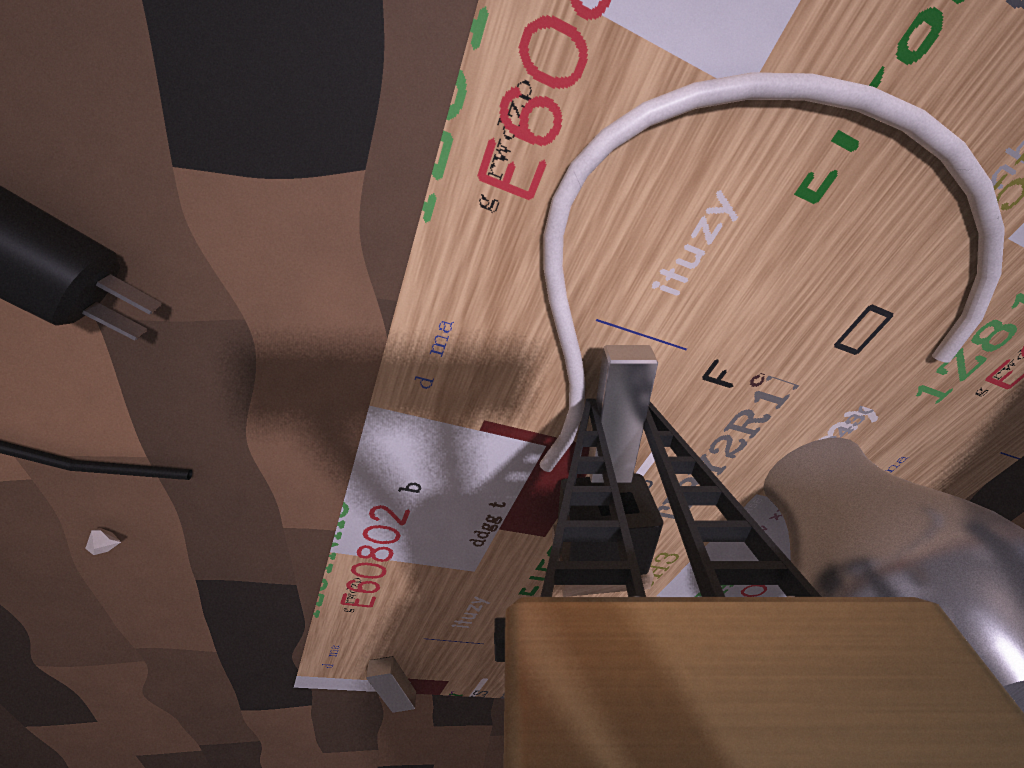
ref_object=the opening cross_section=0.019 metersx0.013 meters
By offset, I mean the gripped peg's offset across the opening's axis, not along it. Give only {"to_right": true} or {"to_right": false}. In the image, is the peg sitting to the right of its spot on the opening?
{"to_right": false}
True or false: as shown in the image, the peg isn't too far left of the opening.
False
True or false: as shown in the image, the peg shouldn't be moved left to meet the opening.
True
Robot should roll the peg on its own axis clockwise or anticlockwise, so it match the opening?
anticlockwise
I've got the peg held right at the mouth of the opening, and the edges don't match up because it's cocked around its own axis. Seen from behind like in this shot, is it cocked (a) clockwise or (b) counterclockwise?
a
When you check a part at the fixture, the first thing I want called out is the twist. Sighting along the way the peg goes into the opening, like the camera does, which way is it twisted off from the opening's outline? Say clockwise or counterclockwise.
clockwise
